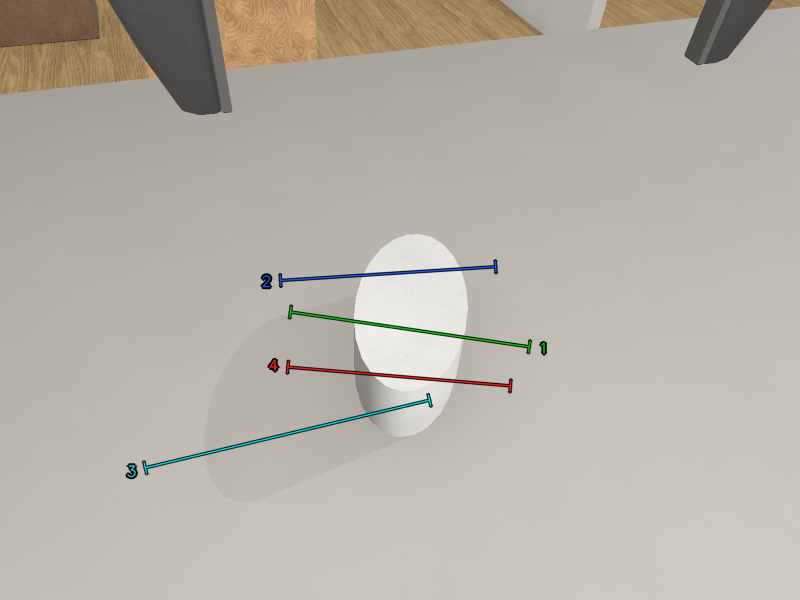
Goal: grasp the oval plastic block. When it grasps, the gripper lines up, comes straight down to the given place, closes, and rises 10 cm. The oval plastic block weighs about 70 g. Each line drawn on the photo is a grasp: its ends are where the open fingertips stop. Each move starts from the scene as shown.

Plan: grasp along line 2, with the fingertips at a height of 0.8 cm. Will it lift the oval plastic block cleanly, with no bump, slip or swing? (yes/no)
no

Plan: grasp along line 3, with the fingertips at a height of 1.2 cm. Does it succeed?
No
